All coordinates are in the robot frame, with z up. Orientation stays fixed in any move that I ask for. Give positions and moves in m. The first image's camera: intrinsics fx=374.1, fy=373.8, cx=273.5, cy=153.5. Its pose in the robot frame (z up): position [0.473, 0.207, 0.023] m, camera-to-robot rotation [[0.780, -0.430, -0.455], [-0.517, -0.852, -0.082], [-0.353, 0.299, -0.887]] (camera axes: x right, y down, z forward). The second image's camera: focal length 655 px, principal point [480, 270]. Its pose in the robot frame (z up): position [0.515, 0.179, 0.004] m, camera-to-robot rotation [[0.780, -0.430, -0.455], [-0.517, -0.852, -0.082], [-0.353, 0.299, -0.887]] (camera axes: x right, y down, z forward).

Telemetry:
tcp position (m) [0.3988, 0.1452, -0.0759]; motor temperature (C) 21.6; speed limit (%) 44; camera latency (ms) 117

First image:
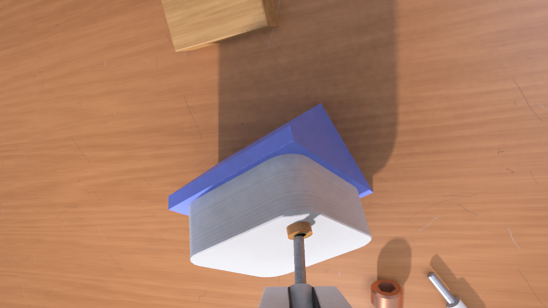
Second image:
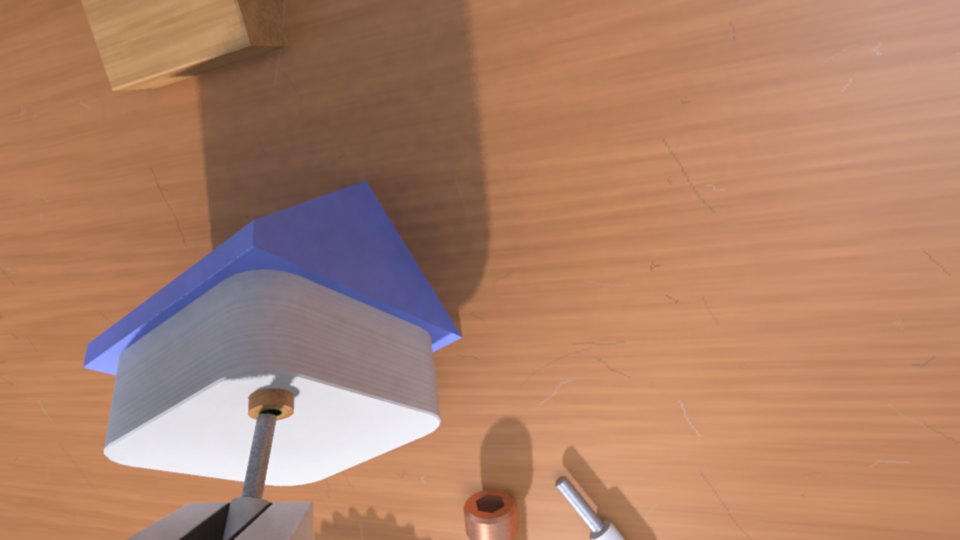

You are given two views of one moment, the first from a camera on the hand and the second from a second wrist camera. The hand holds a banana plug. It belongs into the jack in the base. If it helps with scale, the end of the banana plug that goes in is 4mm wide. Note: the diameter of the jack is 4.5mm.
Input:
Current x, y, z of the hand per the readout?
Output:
[0.3988, 0.1452, -0.0759]

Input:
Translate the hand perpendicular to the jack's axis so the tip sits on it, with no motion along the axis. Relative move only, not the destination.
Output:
[0.0005, -0.0003, -0.0004]

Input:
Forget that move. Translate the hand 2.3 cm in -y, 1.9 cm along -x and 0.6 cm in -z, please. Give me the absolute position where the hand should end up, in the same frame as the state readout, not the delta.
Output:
[0.3798, 0.1222, -0.0819]

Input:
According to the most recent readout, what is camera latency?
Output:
117 ms
